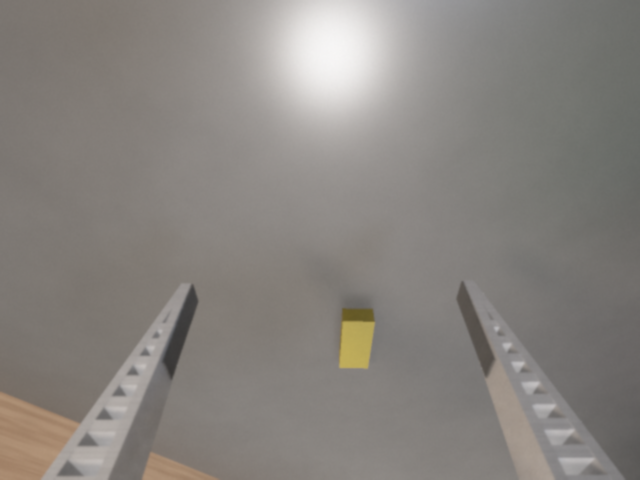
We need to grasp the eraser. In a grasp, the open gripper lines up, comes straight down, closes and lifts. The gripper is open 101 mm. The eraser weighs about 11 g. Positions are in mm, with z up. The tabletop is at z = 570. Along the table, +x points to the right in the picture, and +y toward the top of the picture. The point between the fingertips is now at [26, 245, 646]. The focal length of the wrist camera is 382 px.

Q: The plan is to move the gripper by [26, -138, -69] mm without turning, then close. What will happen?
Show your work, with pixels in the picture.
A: Open fingertips: [291, 354] and [426, 353]
Their height above the table: 7 mm
Way in: clear.
The fingers overlap it by 4 mm from their tips.
Width at the pads: 21 mm
Once gripped, the pads press on it head-on.
Weight: about 11 g
Center of mass: [355, 339], 15 mm horizontally from the middle of where it's gripped
The pads can hold that.
Answer: It's held firmly, and lifts cleanly.
